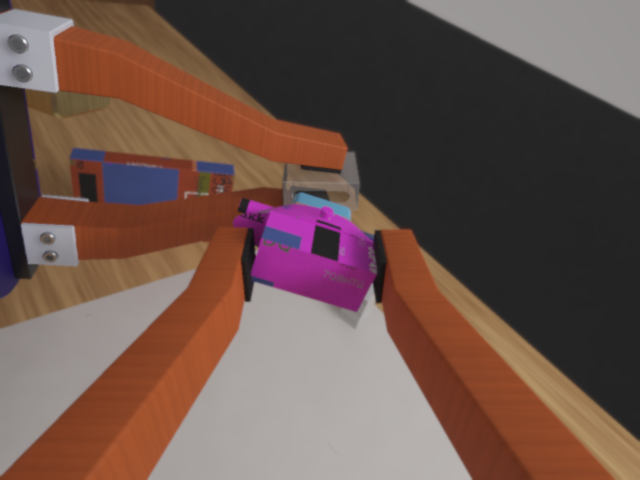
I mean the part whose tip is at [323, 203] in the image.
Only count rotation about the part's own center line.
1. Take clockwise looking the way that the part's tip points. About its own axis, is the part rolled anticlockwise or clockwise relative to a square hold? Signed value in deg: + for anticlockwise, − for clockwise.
-17
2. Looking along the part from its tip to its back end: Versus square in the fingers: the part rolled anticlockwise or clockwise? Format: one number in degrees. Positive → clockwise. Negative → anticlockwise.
-17
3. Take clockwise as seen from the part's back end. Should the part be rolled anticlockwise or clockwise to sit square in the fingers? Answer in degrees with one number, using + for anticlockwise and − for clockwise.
17
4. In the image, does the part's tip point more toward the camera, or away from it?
Away
